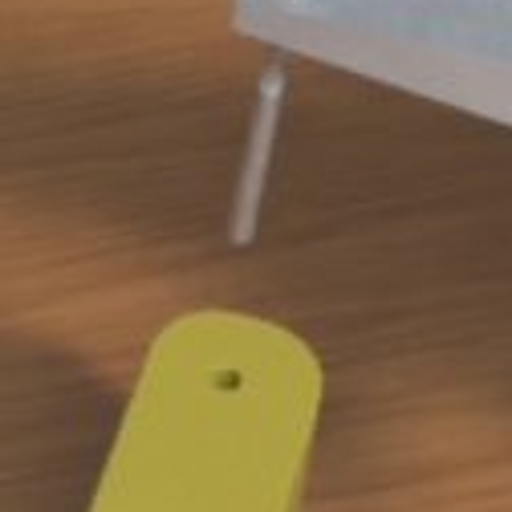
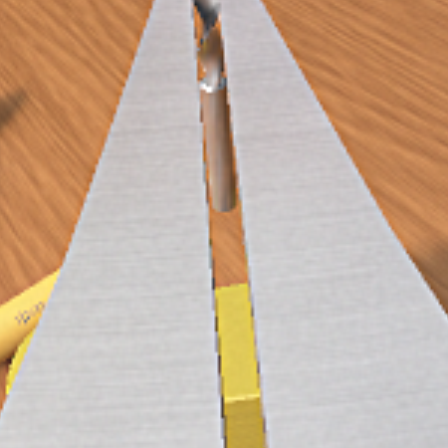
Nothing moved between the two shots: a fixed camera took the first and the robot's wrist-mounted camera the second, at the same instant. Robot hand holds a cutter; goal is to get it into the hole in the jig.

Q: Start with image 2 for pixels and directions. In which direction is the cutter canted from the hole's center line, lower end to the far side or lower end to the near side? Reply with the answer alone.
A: far side
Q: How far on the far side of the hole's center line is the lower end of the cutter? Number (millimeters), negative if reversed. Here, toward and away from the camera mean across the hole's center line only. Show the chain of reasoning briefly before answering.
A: Image 2: lower end at (224, 205), hole at (286, 326)
Image 1: lower end at (237, 238), hole at (225, 377)
Let g be the gap along the axis, d the offset away from image 2's camera, and s the offset to the right in image 2
s ≈ 0.0 mm
In image 2 it looks 19.0 mm out along the axis: 0.68 g + 0.73 d = 19.0
In image 1 it looks -1.4 mm across the axis (right is positive): -0.96 d - 0.26 s = -1.4
Solving: g = 26.4 mm, d = 1.5 mm
So: 1.5
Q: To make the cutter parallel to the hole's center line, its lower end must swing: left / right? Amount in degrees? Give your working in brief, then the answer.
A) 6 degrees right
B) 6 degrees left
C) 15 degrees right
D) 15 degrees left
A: Lower end at (224, 205)
30 mm back along its center line: (208, 32)
If it were straight, that would be at (143, 40)
The difference has a component of 62.1 px right
At about 8.11 px/mm, that's 62.1 / 8.11 = 7.7 mm
Its tail end leans asin(7.7 / 30) = 15° that way, so its lower end points left
So: C
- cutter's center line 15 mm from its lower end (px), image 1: (259, 136)
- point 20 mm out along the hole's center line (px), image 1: (243, 272)
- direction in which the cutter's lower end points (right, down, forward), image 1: [-0.16, 0.92, 0.36]
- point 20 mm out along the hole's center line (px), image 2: (243, 241)
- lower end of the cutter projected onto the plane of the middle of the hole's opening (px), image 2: (283, 320)
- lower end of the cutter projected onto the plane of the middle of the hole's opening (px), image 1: (214, 377)
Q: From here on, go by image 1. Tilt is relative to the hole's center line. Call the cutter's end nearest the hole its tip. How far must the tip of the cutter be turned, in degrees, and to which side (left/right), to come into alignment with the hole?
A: 2 degrees, right
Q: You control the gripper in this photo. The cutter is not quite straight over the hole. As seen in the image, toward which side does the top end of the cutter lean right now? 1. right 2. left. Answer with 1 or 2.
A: 1
